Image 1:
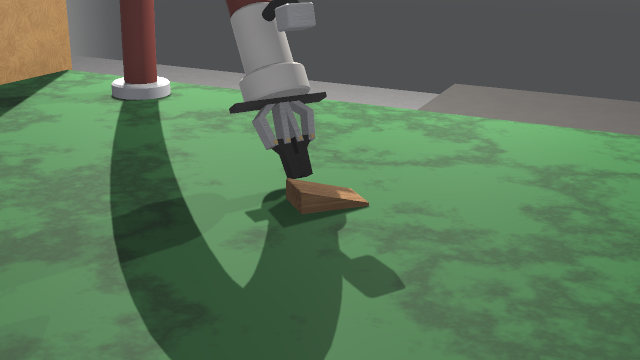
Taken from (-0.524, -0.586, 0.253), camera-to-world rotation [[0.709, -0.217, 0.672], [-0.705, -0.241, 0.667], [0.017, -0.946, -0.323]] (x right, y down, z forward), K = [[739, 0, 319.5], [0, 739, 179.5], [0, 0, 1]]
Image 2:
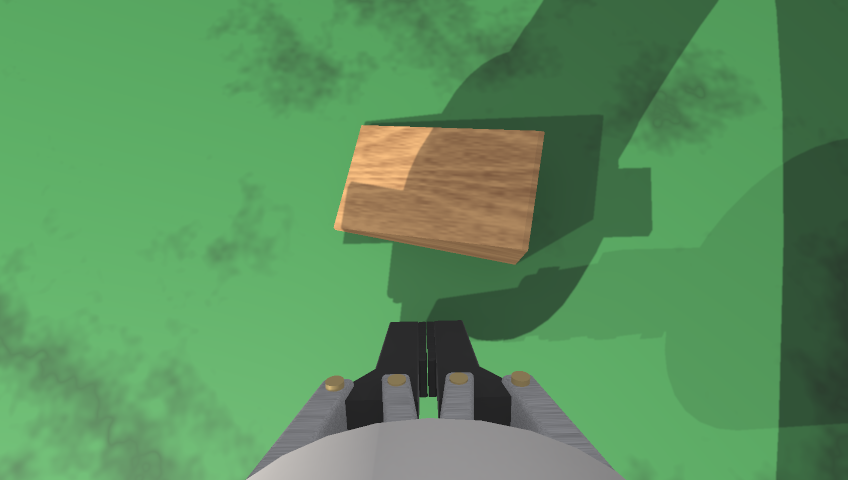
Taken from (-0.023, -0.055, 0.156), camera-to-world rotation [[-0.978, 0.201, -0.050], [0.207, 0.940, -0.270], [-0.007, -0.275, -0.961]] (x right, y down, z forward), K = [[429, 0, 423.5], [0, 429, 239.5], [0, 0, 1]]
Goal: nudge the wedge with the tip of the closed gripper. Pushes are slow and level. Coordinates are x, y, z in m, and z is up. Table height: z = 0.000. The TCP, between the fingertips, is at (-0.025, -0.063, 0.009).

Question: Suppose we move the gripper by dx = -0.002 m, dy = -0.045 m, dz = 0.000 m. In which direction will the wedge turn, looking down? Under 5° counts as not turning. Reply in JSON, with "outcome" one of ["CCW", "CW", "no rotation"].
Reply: {"outcome": "CW"}
